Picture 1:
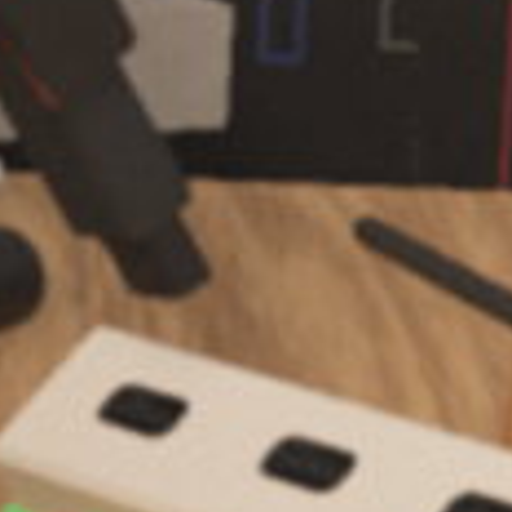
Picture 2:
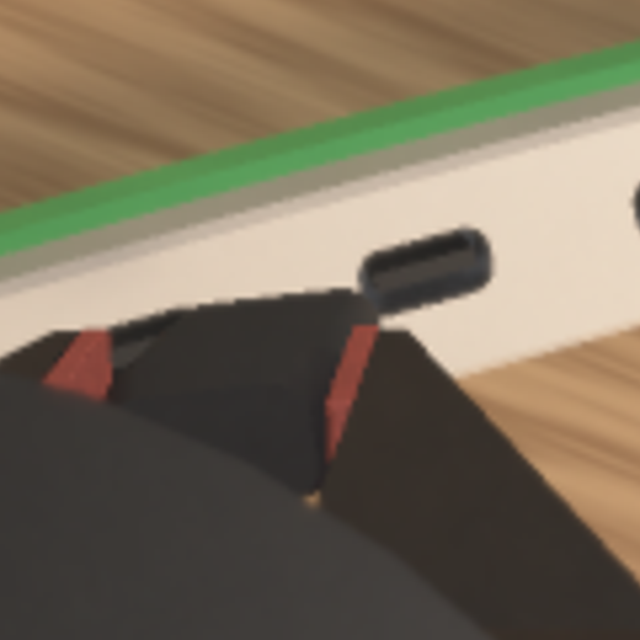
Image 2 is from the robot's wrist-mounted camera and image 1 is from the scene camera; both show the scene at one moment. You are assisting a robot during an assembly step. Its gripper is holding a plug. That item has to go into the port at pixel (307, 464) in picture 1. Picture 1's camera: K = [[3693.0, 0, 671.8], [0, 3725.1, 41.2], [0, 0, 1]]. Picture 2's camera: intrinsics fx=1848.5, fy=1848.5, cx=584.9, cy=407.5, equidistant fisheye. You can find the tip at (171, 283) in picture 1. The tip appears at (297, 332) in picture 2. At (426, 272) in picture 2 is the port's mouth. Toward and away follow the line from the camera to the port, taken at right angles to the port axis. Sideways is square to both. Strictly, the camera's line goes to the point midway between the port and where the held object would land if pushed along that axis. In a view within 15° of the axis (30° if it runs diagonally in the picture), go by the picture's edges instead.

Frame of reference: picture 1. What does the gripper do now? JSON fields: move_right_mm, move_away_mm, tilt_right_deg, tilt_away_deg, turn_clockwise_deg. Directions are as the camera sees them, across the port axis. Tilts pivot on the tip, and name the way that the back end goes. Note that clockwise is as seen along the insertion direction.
{"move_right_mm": 3.6, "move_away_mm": -18.0, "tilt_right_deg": -1, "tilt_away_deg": -16, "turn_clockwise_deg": -6}
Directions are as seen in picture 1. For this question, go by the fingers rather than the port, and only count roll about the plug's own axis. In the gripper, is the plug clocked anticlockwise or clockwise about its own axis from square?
anticlockwise
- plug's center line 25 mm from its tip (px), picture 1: (87, 133)
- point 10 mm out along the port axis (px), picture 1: (279, 415)
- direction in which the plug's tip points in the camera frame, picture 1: [0.42, 0.84, 0.34]
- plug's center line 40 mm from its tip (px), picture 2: (225, 432)
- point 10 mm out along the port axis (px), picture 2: (442, 295)
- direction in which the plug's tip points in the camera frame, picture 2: [0.00, -0.25, 0.97]
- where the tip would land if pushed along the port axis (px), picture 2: (272, 268)
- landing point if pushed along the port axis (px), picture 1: (245, 408)
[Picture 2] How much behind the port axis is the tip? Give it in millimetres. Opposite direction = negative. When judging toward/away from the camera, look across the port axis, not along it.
-9.4
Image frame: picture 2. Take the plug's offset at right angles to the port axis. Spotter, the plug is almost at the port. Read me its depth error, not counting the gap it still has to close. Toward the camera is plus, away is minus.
+9.4 mm
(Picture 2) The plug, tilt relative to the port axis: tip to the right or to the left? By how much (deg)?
right, 11.1 degrees
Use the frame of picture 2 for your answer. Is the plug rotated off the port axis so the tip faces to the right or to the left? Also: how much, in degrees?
right, 11.1 degrees
